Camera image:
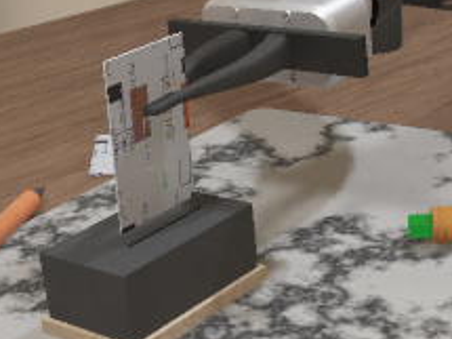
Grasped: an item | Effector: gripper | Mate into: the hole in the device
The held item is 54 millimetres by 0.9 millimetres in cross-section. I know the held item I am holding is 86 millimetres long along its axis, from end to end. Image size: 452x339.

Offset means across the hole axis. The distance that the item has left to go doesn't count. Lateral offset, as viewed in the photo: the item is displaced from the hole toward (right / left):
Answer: Left

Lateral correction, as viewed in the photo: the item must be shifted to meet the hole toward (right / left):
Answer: Right

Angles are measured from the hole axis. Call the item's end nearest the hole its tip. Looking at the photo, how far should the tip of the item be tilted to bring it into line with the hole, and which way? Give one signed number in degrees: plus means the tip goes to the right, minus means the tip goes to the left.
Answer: 2°

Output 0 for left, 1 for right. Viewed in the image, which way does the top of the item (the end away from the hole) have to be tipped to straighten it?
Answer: 0

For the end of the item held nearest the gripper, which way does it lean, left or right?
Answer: right

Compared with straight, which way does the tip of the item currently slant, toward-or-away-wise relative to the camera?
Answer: Away from the camera

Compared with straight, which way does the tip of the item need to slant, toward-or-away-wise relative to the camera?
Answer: Toward the camera

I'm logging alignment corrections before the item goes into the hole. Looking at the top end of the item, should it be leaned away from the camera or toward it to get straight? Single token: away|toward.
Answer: away
